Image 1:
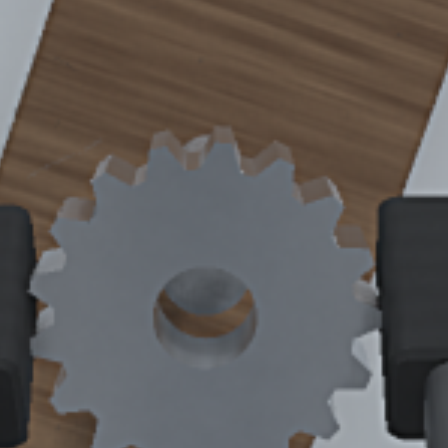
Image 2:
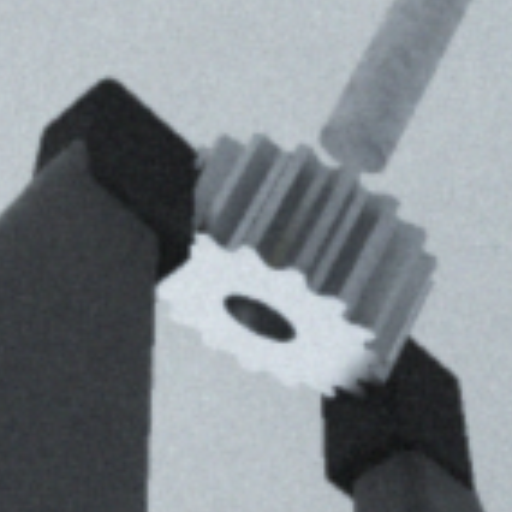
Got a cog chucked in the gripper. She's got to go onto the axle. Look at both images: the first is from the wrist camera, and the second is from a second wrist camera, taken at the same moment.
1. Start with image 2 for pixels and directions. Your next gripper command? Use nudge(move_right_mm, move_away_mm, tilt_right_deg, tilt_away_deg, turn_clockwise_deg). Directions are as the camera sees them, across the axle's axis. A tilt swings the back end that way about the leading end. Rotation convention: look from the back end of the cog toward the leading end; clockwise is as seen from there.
nudge(0.1, 0.1, 0, 0, 0)
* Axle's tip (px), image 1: (205, 271)
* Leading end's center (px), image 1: (206, 290)
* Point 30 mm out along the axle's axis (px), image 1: (202, 352)
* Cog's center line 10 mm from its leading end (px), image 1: (205, 316)
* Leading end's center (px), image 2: (312, 220)
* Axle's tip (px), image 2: (352, 150)
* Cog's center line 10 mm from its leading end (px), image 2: (261, 314)
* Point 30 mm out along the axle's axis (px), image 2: (197, 433)
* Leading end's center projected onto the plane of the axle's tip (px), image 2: (351, 149)
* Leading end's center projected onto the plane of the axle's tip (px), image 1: (206, 271)
